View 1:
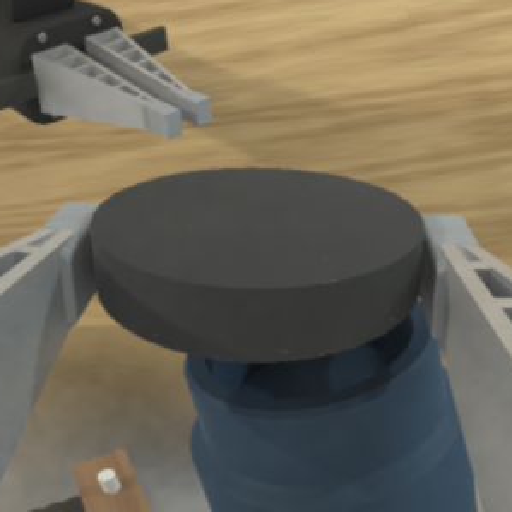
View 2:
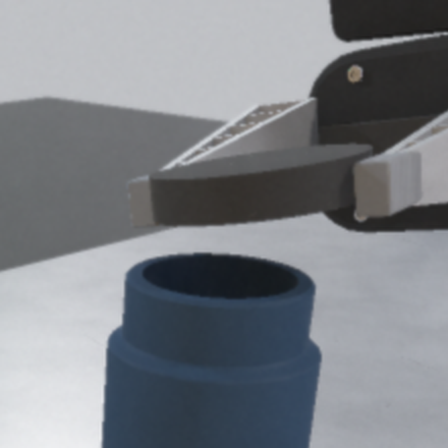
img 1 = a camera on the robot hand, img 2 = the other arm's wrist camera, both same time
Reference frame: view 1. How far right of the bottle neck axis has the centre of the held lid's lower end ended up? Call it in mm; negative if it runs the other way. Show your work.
Bottom at [257, 277], bottle neck at [308, 336]
Gap along the axis ≈ 16.8 mm
Pushed straight on, it lands at [277, 363]
Its miss has a component of 35.6 px left
Scale that way ≈ 5.66 px/mm
Offset = 35.6 / 5.66 = 6.3 mm
Answer: -6.3

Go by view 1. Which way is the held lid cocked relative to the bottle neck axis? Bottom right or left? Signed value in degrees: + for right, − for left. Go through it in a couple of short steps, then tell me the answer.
Bottom at [257, 277]
10 mm back along its center line: [257, 220]
If it were straight, that would be at [245, 221]
The difference has a component of 12.1 px right
At about 6.31 px/mm, that's 12.1 / 6.31 = 1.9 mm
Its tail end leans asin(1.9 / 10) = 11° that way, so its bottom points left
Answer: -11

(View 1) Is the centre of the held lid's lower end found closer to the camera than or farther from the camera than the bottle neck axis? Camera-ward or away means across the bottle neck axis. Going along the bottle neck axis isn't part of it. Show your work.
View 1: bottom at [257, 277], bottle neck at [308, 336]
View 2: bottom at [260, 207], bottle neck at [219, 276]
Let g be the gap along the axis, d the offset away from view 1's camera, and s the offset to the right in view 1
s ≈ -6.3 mm
In view 1 it looks 11.0 mm out along the axis: 0.87 g + 0.5 d + 0.01 s = 11.0
In view 2 it looks 17.3 mm out along the axis: 0.96 g - 0.25 d + 0.09 s = 17.3
Solving: g = 16.8 mm, d = -7.1 mm
Answer: closer

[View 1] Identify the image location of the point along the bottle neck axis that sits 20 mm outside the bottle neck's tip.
[287, 237]

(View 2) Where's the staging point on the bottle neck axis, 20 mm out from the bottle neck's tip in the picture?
[227, 195]

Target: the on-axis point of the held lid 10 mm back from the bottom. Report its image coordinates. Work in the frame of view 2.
[257, 165]

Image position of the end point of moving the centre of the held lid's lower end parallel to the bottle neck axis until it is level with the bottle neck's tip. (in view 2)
[253, 273]

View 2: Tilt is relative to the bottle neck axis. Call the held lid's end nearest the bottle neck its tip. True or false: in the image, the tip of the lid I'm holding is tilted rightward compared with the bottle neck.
True
